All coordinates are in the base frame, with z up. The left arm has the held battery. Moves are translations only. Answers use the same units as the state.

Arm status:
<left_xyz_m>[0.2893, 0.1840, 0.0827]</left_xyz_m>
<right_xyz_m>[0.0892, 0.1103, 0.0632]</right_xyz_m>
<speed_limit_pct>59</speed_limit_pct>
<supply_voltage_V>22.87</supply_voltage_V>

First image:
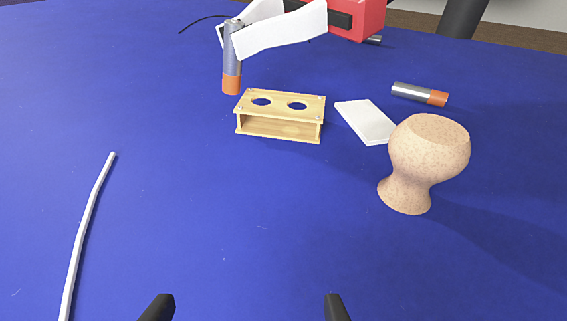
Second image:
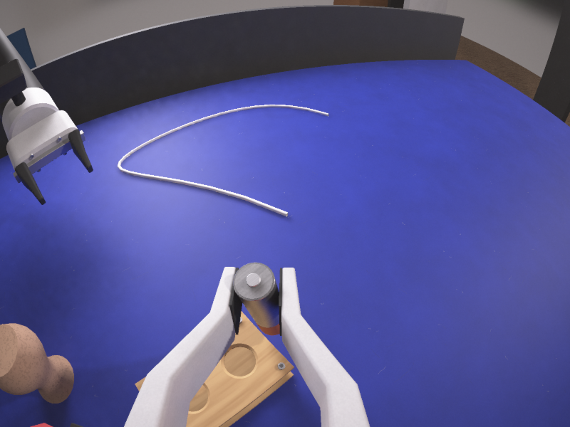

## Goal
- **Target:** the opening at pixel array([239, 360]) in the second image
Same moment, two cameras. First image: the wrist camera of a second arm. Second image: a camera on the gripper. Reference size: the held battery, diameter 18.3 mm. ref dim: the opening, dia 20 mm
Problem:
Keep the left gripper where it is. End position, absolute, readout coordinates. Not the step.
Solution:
[0.2893, 0.1840, 0.0827]
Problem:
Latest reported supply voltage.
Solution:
22.87 V
